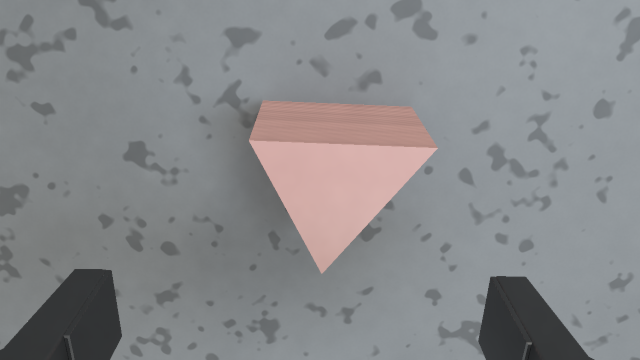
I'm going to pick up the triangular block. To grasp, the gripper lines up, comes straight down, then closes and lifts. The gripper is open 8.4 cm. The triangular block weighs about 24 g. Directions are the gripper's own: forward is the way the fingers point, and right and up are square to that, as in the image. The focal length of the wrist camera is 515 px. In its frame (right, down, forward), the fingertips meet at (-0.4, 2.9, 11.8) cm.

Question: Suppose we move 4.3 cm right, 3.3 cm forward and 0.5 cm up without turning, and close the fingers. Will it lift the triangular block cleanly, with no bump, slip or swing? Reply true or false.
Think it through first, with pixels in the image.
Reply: Open fingertips: (309, 220) and (600, 226)
Their height above the table: 1.6 cm
Way in: a finger hits the triangular block at (308, 247).
Answer: false
